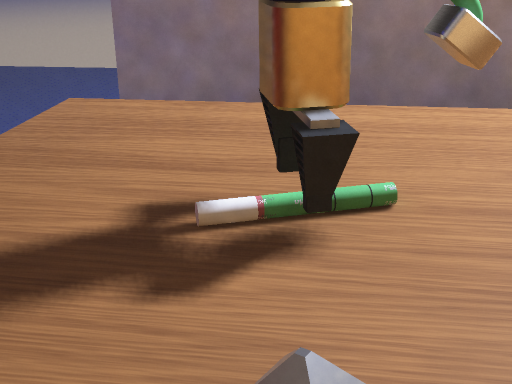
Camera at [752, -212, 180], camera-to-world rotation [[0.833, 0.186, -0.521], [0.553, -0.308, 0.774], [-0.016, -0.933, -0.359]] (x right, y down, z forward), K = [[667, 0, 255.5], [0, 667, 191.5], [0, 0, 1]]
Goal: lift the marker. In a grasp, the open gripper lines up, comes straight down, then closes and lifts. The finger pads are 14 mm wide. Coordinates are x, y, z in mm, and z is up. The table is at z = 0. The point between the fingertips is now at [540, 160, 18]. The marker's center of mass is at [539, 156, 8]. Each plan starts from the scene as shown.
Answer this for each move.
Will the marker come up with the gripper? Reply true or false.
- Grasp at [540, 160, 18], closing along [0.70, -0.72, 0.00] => false
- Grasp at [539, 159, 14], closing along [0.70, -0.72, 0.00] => false
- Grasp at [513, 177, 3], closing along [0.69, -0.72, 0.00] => false
